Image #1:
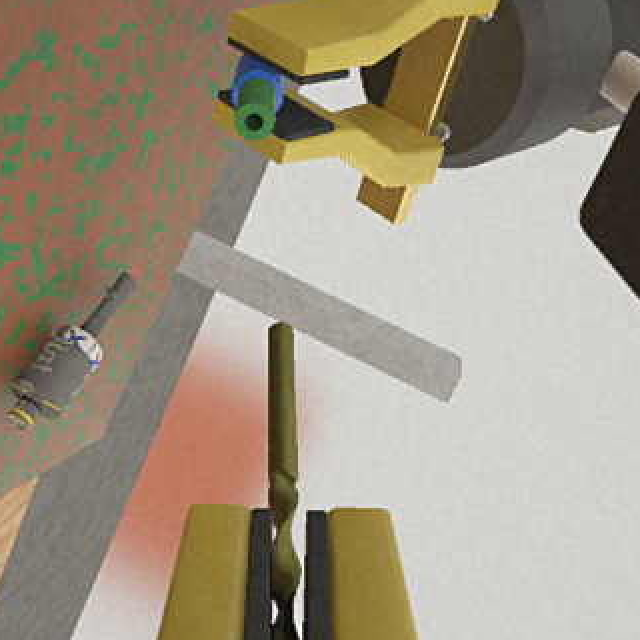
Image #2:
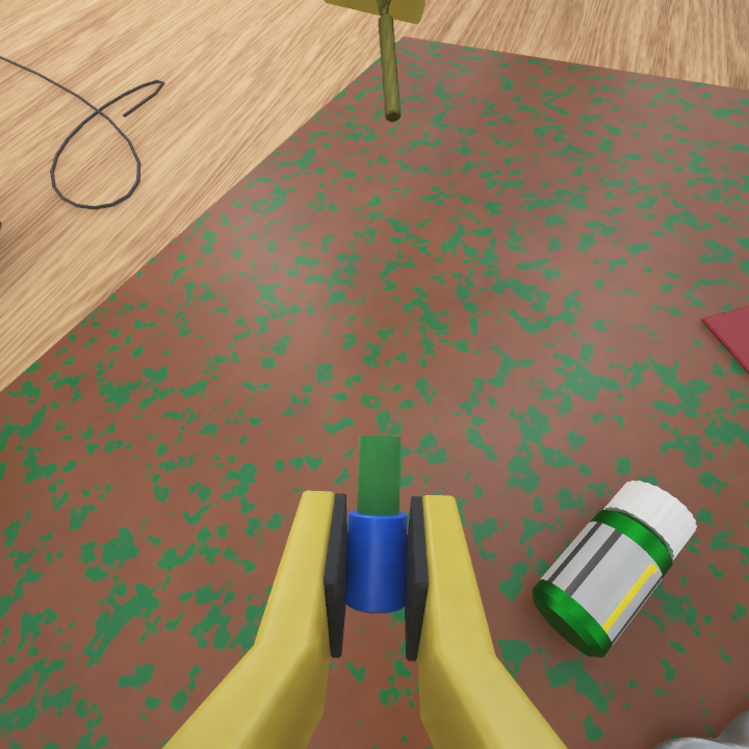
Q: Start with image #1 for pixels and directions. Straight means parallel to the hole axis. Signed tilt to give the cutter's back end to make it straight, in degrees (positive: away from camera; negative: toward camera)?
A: -6°
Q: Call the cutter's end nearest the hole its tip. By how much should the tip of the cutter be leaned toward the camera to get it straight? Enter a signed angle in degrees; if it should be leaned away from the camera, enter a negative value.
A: -6°
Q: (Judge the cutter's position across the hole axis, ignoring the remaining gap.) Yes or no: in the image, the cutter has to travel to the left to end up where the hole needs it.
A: Yes
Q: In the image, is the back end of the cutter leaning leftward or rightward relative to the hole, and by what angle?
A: Rightward, 2°
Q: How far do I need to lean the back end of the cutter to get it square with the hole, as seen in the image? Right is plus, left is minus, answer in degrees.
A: -2°
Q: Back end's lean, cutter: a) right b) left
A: a
